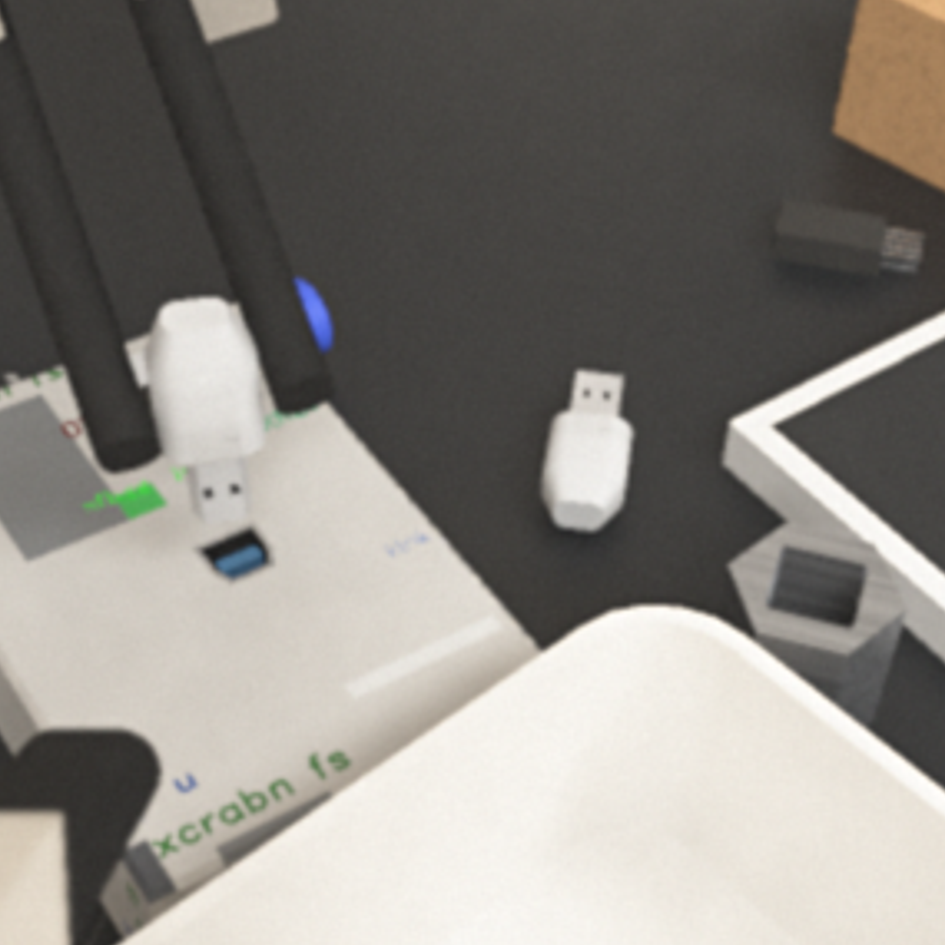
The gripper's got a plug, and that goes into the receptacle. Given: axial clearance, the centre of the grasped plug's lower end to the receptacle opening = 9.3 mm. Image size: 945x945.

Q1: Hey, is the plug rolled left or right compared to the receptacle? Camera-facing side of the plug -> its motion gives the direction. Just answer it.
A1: Left

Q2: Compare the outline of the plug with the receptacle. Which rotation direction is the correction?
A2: Counterclockwise
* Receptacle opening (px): x=238, y=554
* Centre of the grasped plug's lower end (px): x=222, y=504
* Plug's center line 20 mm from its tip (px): x=205, y=390
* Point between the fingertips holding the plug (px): x=217, y=425
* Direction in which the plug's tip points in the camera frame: [-0.03, 0.67, 0.74]
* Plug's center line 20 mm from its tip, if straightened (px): x=207, y=393
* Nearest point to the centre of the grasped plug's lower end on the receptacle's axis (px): x=232, y=507
